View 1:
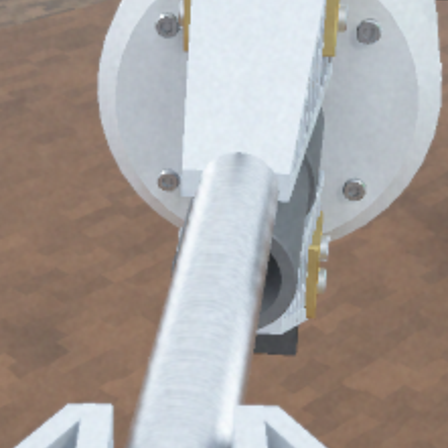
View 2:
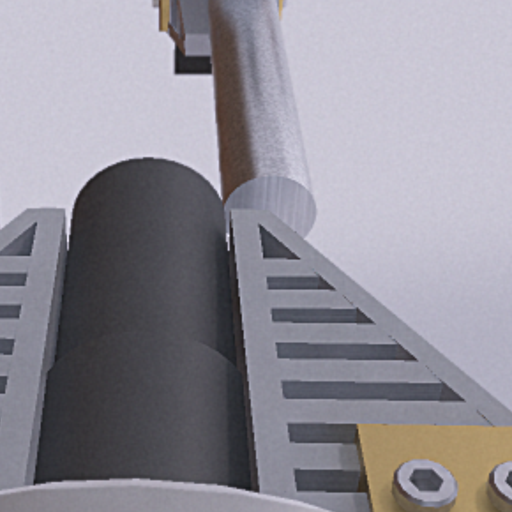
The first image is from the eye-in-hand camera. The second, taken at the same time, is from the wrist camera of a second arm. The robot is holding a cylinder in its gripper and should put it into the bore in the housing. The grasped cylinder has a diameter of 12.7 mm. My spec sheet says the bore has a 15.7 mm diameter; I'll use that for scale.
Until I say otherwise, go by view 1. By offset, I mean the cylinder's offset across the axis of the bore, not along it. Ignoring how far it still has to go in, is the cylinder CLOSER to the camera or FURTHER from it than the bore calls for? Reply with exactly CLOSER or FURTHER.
CLOSER
